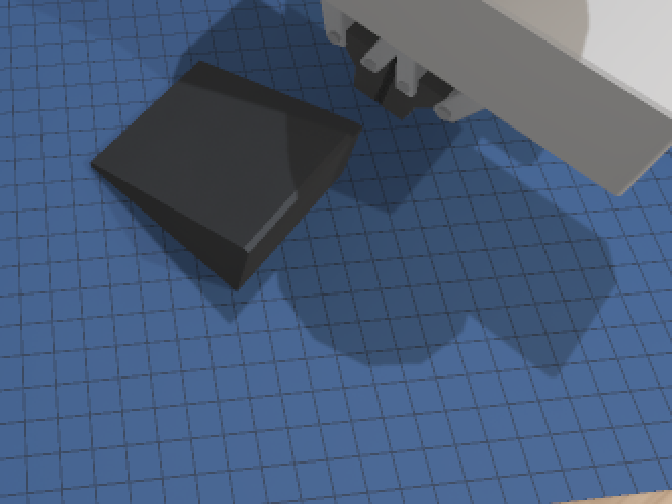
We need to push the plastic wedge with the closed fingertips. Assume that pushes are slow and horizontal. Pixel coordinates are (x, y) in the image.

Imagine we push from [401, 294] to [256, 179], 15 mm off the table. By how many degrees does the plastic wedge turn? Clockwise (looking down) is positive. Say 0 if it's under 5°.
0
